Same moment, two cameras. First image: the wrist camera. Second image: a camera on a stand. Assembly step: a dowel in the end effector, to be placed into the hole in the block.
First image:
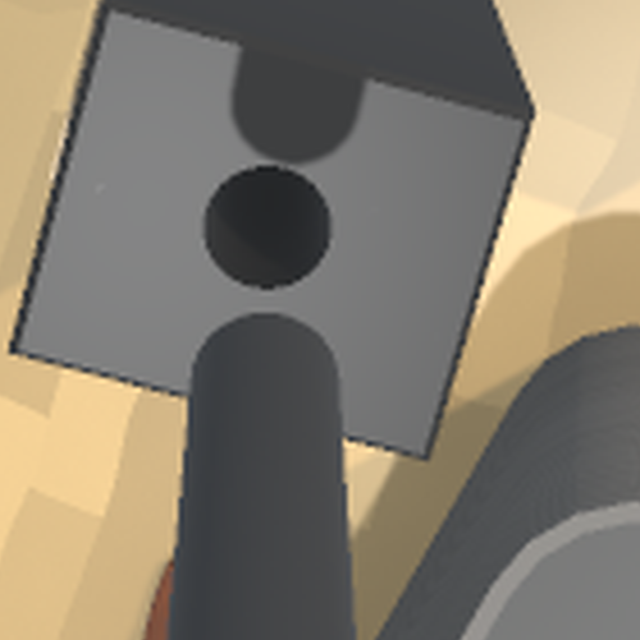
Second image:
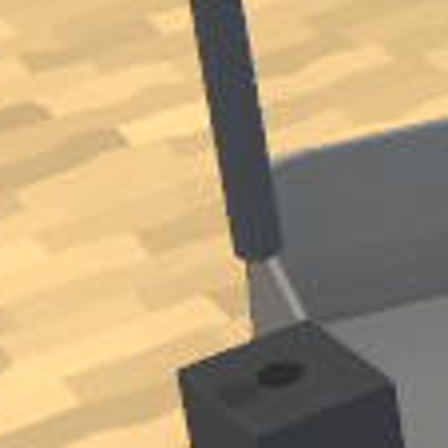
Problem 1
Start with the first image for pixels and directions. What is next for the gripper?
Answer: It's lined up and straight, so guide it straight in.
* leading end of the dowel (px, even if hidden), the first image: (265, 375)
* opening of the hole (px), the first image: (267, 227)
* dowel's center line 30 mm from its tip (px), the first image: (261, 629)
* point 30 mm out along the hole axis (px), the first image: (264, 399)
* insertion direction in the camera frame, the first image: [-0.01, -0.16, 0.99]
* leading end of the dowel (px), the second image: (259, 253)
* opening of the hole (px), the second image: (280, 374)
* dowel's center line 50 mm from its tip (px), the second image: (218, 15)
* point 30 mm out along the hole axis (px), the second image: (257, 237)
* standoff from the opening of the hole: 26.6 mm
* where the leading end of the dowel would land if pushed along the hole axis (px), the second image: (280, 374)
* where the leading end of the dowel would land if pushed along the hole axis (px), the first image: (267, 227)
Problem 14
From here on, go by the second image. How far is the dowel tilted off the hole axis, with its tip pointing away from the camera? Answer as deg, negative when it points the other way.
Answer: 0
